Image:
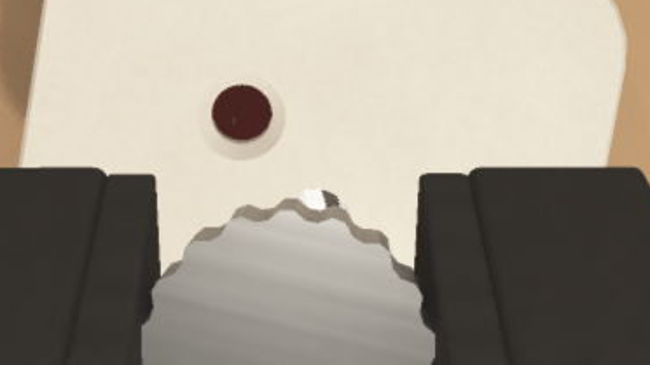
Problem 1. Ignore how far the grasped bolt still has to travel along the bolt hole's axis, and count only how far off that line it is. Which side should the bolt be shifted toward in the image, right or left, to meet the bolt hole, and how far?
Left, 6 mm
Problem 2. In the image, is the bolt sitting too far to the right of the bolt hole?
Yes
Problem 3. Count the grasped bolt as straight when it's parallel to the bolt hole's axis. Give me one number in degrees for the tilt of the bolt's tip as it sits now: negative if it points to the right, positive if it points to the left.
-4°
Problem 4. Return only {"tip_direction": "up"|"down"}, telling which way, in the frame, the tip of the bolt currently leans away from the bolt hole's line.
{"tip_direction": "down"}
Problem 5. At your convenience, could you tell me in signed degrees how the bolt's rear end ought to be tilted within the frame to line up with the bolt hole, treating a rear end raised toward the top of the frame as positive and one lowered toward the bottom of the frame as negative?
-11°
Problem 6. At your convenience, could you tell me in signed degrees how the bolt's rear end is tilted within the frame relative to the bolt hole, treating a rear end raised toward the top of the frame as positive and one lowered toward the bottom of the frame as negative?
+11°
